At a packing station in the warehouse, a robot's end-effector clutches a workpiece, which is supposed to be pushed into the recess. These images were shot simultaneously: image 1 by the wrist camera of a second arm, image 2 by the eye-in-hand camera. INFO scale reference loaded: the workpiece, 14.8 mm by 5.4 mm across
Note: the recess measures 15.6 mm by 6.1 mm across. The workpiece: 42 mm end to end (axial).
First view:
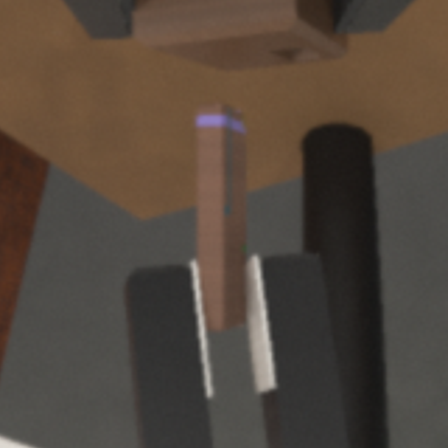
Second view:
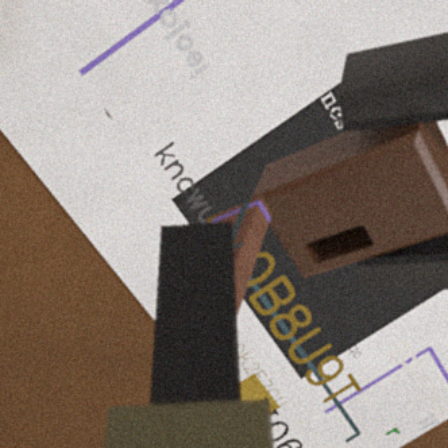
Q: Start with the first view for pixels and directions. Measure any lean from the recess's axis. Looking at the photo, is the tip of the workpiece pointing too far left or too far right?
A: It's pointing too far right.
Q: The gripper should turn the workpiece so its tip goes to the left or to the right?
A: So the tip goes to the left.
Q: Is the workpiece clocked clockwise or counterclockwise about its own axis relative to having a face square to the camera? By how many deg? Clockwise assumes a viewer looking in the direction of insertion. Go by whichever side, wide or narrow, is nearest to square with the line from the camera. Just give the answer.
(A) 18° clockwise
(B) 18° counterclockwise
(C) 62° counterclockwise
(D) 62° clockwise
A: B
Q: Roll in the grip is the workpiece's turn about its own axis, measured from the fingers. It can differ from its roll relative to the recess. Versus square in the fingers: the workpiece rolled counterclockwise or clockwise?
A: Counterclockwise
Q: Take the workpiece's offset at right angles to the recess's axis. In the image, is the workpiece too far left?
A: Yes
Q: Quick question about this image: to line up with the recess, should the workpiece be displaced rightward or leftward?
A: It should be displaced rightward.
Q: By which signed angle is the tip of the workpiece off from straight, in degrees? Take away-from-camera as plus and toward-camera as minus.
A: +5°
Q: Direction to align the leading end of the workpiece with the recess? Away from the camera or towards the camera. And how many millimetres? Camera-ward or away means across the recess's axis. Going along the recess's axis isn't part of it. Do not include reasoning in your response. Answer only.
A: 18.6 mm towards
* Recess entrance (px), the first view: (297, 54)
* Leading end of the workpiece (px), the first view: (221, 109)
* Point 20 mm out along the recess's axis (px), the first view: (305, 171)
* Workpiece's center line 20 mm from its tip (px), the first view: (222, 213)
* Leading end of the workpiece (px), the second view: (238, 216)
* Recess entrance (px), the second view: (338, 245)
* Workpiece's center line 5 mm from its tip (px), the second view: (234, 228)
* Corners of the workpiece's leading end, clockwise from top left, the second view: (205, 218), (261, 194), (273, 214), (217, 236)
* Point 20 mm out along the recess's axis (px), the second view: (321, 299)
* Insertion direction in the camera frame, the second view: [0.31, -0.66, 0.69]
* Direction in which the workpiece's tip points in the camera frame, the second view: [0.25, -0.62, 0.75]
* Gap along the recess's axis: 7.0 mm
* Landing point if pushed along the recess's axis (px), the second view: (246, 199)
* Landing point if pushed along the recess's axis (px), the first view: (219, 73)
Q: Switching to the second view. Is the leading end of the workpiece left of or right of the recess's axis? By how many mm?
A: 23.4 mm left
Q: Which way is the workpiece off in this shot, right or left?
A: It's off to the left.
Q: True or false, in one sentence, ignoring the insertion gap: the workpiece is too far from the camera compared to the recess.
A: False, it is not too far from the camera.
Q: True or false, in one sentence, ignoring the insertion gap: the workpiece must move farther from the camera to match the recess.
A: True, it must move farther from the camera.
